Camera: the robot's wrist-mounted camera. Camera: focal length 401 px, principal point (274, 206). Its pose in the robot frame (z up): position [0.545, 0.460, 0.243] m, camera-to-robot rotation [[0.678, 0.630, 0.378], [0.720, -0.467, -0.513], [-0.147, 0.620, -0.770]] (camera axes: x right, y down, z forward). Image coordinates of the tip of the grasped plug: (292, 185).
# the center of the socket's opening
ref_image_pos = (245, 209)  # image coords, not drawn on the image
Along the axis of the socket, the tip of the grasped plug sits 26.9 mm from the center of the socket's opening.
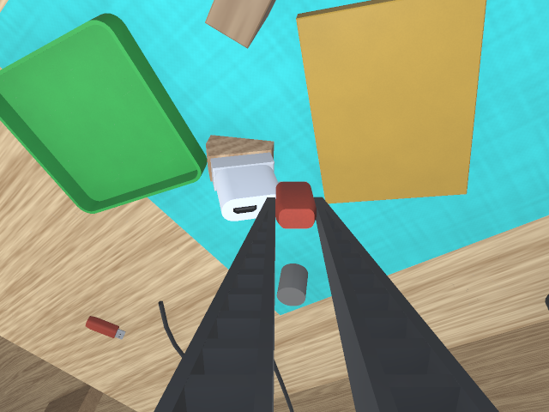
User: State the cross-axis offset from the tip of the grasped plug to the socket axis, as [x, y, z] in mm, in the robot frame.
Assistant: [11.3, -36.8, 7.3]

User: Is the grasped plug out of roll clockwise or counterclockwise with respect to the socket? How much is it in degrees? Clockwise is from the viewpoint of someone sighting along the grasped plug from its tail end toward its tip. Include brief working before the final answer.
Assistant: Across its tip, its midline runs from (278, 185) to (306, 185)
Matched to the socket, that would run from (278, 185) to (306, 185)
So it's rolled about 0°
Final answer: 0 deg

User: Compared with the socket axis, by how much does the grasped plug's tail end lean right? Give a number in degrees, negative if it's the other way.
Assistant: -8

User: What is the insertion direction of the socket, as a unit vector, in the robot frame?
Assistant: [-0.27, -0.27, -0.93]

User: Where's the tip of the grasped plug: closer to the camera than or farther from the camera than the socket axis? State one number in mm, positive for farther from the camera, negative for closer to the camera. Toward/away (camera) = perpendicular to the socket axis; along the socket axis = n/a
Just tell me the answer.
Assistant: -26.9

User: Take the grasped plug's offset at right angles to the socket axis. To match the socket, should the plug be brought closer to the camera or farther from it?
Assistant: Farther

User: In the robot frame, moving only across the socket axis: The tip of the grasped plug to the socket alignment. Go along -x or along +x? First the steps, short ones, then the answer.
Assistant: Move right ≈ -28.5 mm, along [0.42, 0.83, -0.36]
Move farther from the camera ≈ 26.9 mm, along [0.87, -0.49, -0.11]
x: -28.5 × 0.42 + 26.9 × 0.87 = 11.4 mm
Final answer: +x

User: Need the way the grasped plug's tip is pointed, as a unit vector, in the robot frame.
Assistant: [0.14, -0.31, -0.94]

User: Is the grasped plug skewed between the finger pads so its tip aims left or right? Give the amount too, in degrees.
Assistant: 0 deg

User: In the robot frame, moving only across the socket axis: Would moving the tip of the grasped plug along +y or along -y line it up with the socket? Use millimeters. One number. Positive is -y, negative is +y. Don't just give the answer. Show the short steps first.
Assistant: Move right ≈ -28.5 mm, along [0.42, 0.83, -0.36]
Move farther from the camera ≈ 26.9 mm, along [0.87, -0.49, -0.11]
y: -28.5 × 0.83 + 26.9 × -0.49 = -36.8 mm
Final answer: 36.8

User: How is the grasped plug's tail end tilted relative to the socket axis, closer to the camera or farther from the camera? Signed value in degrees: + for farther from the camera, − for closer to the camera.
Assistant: -22

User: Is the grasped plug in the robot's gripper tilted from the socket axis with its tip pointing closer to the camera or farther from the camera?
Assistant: Farther
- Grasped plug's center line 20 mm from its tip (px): (294, 199)
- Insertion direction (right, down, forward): [-0.24, -0.62, 0.75]
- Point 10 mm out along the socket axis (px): (248, 220)
